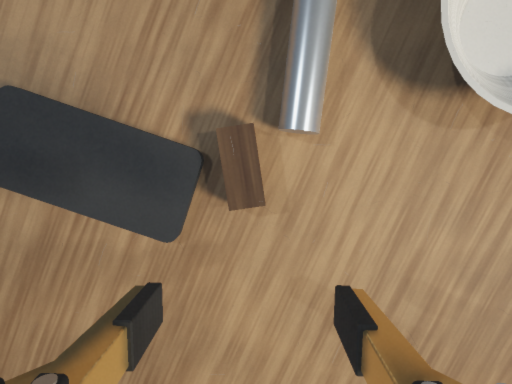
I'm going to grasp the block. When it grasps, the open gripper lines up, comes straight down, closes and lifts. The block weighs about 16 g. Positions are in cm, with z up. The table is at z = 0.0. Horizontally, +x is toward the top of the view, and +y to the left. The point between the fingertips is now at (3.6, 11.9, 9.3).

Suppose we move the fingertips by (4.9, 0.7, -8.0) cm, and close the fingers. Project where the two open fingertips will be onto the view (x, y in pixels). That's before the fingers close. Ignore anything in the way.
(190, 167) and (294, 168)

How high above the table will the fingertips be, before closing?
1.3 cm

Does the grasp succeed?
Yes

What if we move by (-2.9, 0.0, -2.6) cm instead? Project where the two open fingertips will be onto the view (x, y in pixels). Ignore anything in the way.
(182, 333) and (318, 335)

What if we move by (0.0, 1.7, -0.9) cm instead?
(128, 291) and (286, 293)

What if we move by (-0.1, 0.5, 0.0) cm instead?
(151, 303) and (321, 306)

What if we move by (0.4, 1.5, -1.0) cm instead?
(135, 281) and (292, 284)

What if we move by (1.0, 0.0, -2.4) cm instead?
(178, 255) and (322, 257)

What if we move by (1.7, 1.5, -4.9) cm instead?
(164, 228) and (285, 230)
